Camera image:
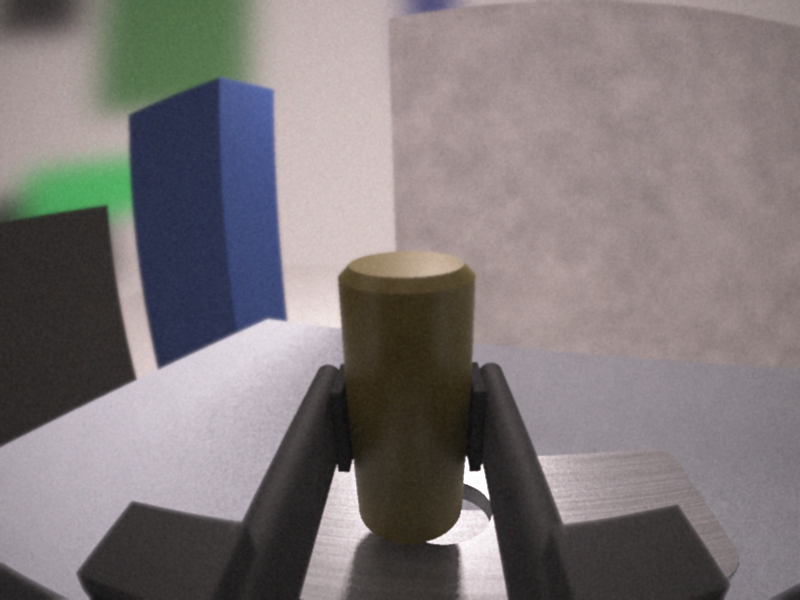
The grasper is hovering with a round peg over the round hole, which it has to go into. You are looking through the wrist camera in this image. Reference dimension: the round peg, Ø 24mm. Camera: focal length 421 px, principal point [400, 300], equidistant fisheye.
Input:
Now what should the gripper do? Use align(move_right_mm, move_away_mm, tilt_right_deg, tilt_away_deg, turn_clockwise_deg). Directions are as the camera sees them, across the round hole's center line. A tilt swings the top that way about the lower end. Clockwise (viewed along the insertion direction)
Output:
align(8.2, 5.6, -1, 3, 0)

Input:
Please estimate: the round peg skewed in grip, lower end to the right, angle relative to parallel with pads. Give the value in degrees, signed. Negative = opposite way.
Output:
-1
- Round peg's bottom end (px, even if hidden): [410, 511]
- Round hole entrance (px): [443, 509]
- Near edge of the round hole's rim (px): [445, 544]
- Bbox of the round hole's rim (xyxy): [395, 480, 492, 544]
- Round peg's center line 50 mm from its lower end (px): [407, 312]
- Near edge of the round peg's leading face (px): [408, 542]
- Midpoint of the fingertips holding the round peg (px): [409, 401]
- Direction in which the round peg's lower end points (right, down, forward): [0.02, 0.95, 0.31]
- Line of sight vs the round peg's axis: 43 deg
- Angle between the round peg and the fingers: 88 deg
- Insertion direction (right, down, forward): [0.03, 0.97, 0.26]
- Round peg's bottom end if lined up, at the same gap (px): [444, 495]
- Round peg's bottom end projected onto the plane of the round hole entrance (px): [410, 524]
